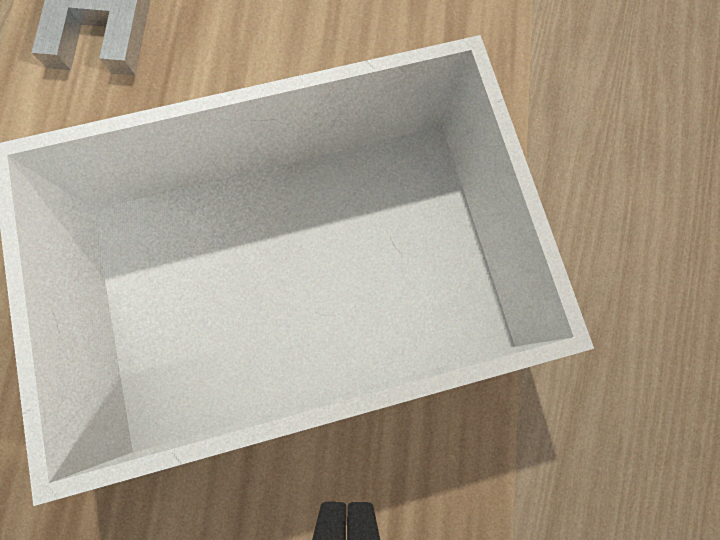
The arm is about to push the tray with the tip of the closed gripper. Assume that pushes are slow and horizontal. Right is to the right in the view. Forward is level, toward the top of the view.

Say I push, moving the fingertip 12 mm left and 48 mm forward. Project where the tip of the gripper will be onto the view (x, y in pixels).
(302, 323)

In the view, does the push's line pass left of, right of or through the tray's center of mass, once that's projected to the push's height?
Through it

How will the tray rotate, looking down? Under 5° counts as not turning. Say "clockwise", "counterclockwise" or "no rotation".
no rotation

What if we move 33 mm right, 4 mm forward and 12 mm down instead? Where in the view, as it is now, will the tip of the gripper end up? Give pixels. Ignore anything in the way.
(468, 492)

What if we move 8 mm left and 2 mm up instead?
(313, 524)
